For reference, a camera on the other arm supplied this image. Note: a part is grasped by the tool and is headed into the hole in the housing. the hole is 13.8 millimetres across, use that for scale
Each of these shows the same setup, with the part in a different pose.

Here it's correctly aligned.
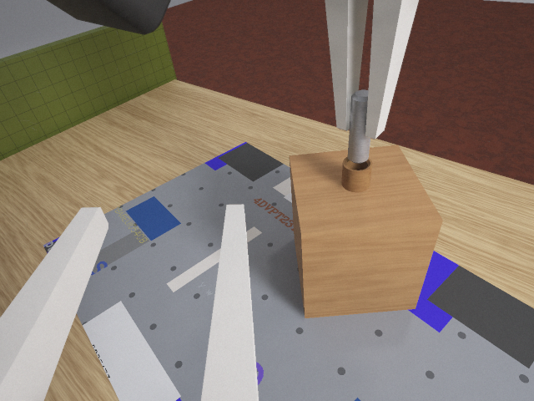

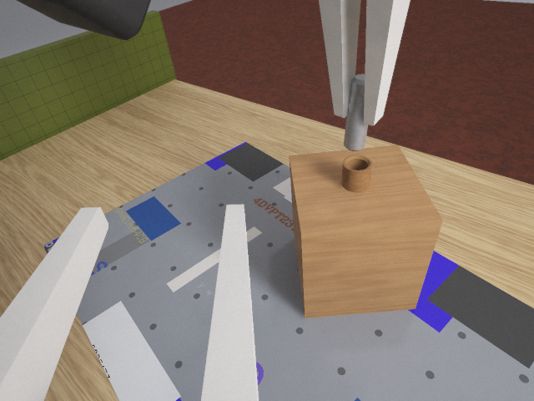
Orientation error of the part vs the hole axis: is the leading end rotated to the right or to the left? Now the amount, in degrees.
3 degrees left
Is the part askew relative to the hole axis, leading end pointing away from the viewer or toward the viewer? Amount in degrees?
2 degrees toward
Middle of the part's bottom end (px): (353, 147)
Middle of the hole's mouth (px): (357, 162)
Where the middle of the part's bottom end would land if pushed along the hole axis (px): (352, 162)
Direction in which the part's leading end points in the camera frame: [0.03, 0.77, 0.63]

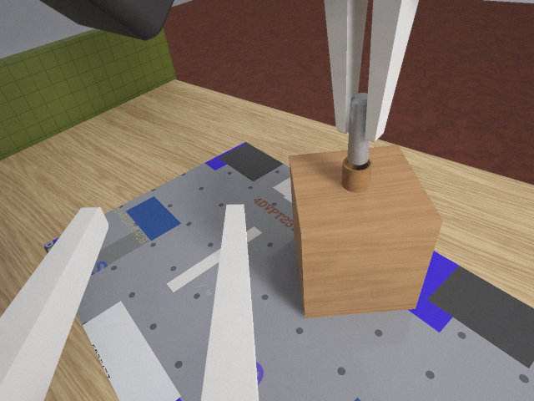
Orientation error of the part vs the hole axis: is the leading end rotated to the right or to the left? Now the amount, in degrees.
0 degrees
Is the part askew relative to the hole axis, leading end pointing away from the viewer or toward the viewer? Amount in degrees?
0 degrees
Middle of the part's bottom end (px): (357, 161)
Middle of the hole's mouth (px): (357, 162)
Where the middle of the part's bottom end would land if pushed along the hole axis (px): (357, 162)
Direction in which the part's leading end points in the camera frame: [0.09, 0.76, 0.65]

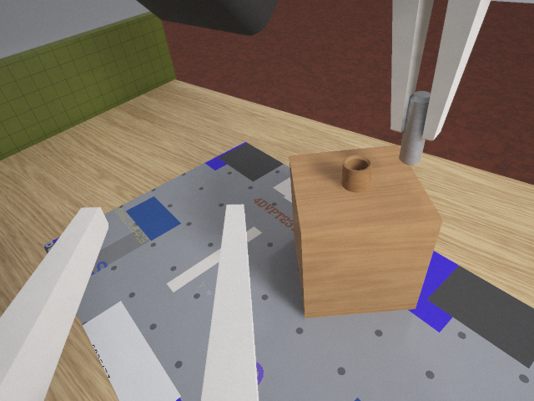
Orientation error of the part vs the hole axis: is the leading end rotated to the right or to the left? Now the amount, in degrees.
0 degrees
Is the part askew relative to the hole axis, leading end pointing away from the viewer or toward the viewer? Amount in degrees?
0 degrees
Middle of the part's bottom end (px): (409, 160)
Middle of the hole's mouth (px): (357, 162)
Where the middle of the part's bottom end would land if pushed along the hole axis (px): (409, 161)
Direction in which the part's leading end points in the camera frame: [0.09, 0.76, 0.65]

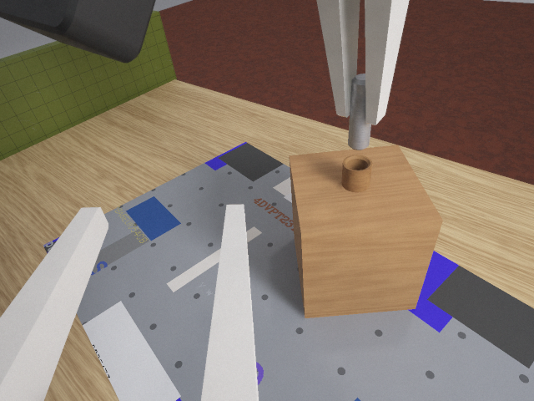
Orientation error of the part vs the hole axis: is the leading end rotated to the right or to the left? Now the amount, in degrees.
0 degrees
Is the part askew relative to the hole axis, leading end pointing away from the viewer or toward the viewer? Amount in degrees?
0 degrees
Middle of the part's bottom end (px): (358, 146)
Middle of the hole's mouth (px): (357, 162)
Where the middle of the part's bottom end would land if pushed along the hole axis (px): (356, 161)
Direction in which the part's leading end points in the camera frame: [0.09, 0.76, 0.65]

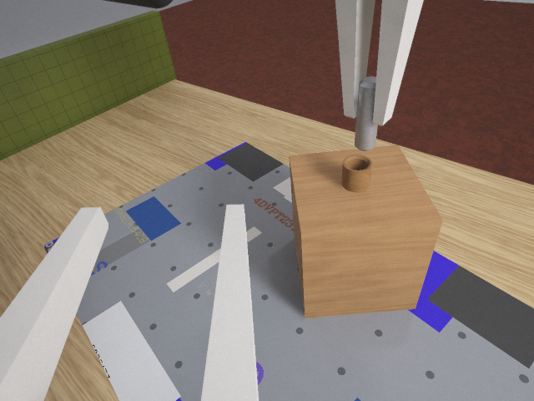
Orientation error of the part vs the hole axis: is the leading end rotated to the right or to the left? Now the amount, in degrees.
0 degrees
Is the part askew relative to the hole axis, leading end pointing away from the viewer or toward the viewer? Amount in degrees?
0 degrees
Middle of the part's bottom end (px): (364, 147)
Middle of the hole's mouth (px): (357, 162)
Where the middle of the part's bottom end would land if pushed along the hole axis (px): (363, 157)
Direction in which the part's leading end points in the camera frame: [0.09, 0.75, 0.65]

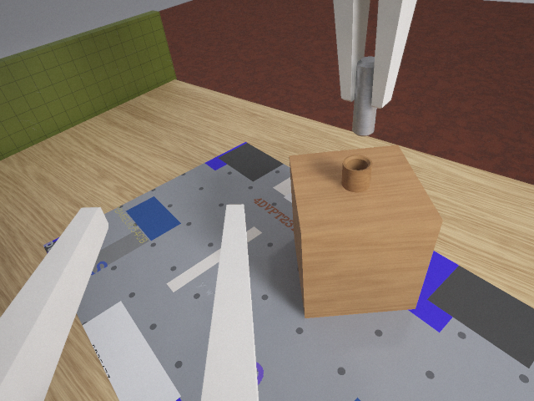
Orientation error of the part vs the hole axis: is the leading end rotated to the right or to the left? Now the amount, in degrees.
0 degrees
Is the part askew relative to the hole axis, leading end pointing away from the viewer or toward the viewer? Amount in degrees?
0 degrees
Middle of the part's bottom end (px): (362, 132)
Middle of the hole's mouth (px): (357, 162)
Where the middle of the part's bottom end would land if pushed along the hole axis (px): (360, 159)
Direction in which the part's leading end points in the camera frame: [0.09, 0.76, 0.65]

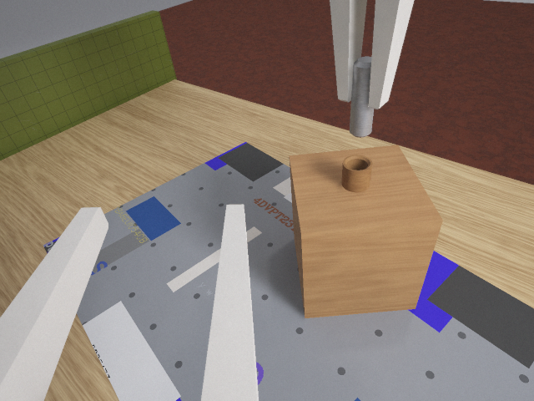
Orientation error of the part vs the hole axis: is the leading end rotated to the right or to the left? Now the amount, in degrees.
0 degrees
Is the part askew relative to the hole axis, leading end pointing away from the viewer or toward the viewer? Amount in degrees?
0 degrees
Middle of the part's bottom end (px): (360, 133)
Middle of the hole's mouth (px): (357, 162)
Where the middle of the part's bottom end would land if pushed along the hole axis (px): (357, 162)
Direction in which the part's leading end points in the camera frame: [0.09, 0.76, 0.65]
